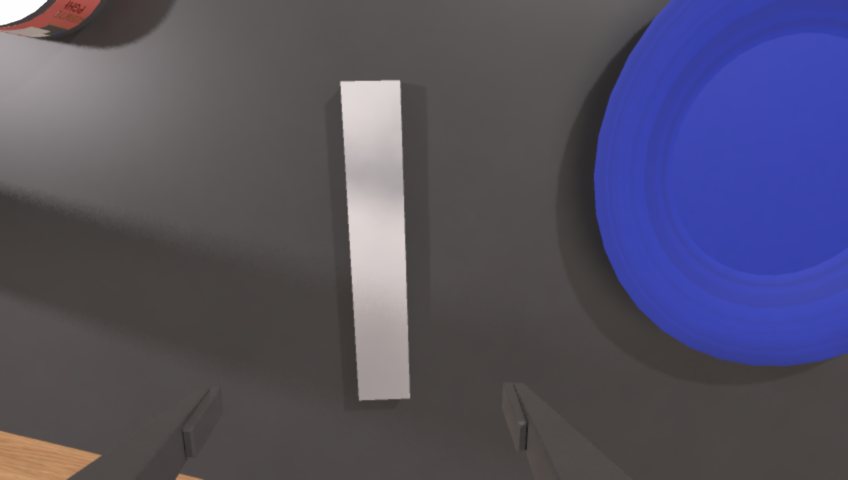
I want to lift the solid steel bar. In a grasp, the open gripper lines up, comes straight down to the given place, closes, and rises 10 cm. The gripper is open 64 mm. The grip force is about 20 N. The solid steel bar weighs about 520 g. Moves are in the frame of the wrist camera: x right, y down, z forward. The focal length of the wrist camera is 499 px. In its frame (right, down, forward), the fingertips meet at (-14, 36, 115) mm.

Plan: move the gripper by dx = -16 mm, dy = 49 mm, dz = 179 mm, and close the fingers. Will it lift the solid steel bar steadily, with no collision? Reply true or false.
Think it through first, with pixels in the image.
Open fingertips: (319, 384) and (428, 383)
Their height above the table: 6 mm
Way in: clear.
The fingers overlap it by 7 mm from their tips.
Width at the pads: 28 mm
Once gripped, the pads press on it head-on.
Weight: about 520 g
Center of mass: (378, 249), 82 mm horizontally from the middle of where it's gripped
That's more twist than the pads can resist.
Answer: false

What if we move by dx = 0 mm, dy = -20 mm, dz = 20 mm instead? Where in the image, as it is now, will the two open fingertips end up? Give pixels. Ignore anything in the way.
(252, 300) and (490, 297)
